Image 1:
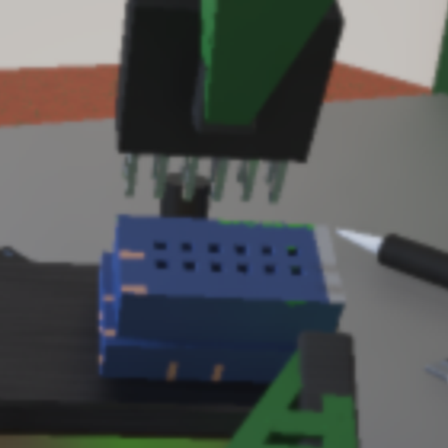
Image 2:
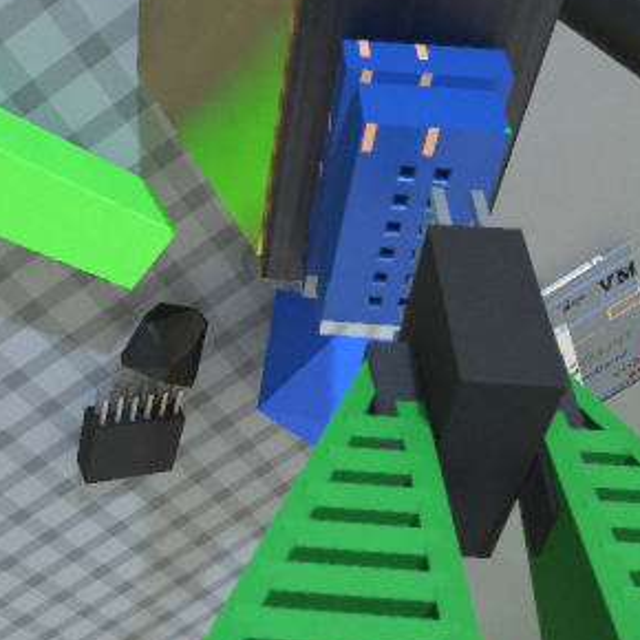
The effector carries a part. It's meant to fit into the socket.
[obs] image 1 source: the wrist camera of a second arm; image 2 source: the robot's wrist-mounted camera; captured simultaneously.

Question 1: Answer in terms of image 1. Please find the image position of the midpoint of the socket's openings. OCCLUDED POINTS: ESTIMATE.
[229, 257]
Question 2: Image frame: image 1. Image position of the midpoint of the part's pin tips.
[200, 187]
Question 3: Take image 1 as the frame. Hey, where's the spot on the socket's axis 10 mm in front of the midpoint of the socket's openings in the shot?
[238, 217]
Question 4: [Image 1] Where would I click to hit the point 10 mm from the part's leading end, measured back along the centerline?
[208, 141]
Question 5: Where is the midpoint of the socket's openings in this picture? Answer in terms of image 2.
[406, 242]
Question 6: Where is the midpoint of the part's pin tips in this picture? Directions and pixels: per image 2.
[434, 268]
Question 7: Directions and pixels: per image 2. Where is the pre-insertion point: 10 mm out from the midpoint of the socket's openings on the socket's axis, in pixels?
[413, 284]
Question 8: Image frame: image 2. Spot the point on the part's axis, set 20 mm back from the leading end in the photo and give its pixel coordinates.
[455, 369]
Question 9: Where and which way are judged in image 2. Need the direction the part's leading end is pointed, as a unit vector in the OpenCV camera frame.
[0.08, -0.70, 0.71]
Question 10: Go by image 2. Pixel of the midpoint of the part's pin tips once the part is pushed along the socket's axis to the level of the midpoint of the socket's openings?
[421, 202]
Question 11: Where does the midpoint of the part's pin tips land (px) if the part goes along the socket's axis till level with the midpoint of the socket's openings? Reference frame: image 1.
[187, 253]
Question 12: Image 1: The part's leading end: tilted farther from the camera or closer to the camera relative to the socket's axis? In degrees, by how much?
0 deg
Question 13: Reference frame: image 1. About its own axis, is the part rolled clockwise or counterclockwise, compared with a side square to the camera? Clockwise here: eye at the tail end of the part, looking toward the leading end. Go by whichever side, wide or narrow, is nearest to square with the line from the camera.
counterclockwise
